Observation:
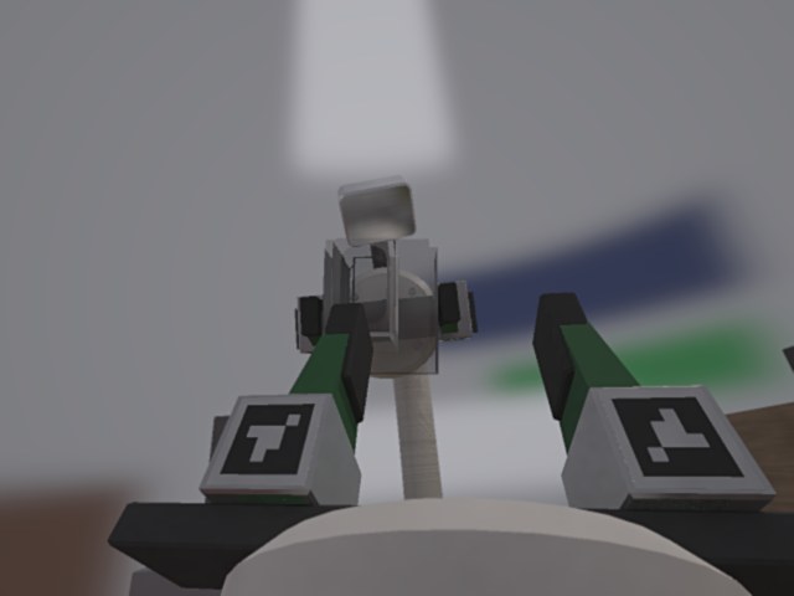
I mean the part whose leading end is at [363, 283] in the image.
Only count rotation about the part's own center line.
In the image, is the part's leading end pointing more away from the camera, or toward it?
toward
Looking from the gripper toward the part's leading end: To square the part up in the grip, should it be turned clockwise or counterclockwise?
clockwise
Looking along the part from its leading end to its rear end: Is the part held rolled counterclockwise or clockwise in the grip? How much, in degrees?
5.5 degrees clockwise
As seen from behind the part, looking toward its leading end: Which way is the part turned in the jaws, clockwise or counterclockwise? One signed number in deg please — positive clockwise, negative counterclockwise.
-5.5
